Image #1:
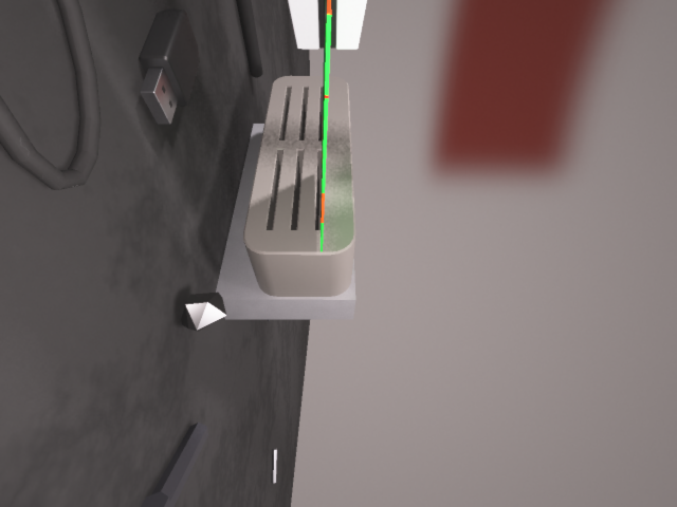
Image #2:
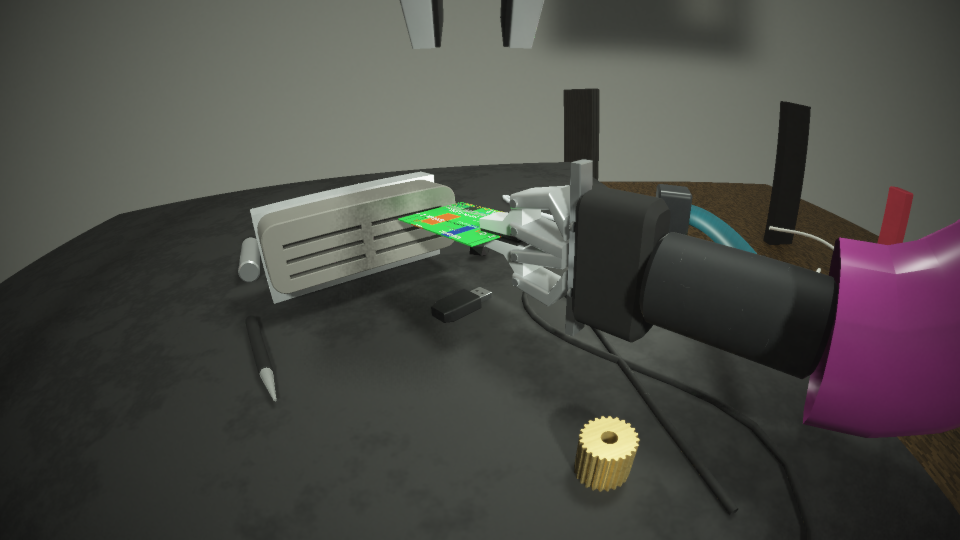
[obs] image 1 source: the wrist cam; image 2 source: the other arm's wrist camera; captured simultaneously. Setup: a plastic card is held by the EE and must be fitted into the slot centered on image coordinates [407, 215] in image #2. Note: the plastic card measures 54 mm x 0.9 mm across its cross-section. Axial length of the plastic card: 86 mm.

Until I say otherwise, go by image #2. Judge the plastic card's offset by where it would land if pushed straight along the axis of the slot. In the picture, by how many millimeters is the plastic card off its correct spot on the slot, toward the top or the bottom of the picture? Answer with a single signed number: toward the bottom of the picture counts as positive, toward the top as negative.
-10.4 mm
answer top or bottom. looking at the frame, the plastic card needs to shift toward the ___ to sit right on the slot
bottom
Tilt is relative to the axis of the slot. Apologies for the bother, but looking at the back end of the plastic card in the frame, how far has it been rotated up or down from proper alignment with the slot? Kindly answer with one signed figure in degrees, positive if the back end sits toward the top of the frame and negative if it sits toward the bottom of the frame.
+3.9°
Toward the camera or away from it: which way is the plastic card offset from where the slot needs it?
Away
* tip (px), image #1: (321, 201)
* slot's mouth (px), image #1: (319, 185)
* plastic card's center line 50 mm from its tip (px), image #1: (324, 98)
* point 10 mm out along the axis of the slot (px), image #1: (318, 169)
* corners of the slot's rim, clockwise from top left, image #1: (318, 149), (323, 149), (321, 229), (315, 229)
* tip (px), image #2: (430, 210)
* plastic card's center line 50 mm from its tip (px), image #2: (471, 222)
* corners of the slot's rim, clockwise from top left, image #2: (371, 222), (440, 206), (441, 209), (372, 226)
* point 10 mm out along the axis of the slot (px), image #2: (413, 218)
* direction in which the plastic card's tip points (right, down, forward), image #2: [-0.61, -0.26, 0.74]
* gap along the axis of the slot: 0.57 cm
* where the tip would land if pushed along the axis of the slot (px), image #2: (427, 208)
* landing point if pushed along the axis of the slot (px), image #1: (322, 210)
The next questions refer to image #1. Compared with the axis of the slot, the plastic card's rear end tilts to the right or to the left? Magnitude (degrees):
right, 2.1°
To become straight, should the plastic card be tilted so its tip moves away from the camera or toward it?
It should be tilted so its tip moves toward the camera.
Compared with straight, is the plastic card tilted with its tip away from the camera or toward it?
It's tilted with its tip away from the camera.
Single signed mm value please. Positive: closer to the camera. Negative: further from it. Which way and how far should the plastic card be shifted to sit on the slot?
-16.4
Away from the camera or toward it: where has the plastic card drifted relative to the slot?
Toward it
